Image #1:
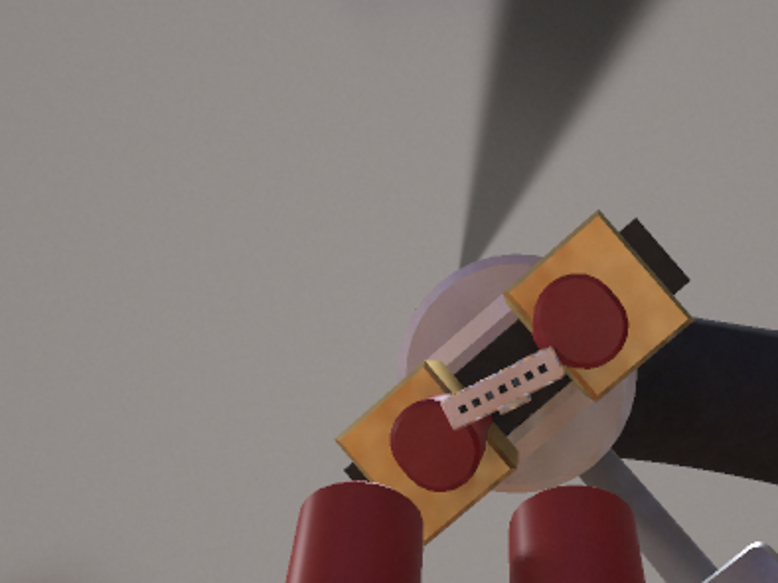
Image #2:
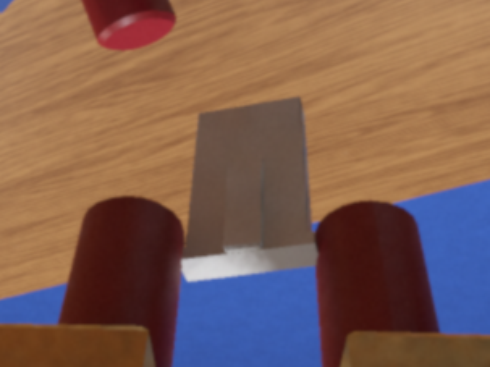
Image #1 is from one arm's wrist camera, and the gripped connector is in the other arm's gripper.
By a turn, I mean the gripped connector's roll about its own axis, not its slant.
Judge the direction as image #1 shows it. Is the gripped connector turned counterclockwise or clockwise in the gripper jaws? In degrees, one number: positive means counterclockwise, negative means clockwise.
-14
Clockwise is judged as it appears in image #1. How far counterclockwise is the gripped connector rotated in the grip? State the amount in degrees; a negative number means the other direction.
-14
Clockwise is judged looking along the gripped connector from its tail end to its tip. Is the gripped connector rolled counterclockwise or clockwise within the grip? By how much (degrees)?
14° counterclockwise
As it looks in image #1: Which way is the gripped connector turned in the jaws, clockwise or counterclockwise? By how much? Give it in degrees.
14° clockwise
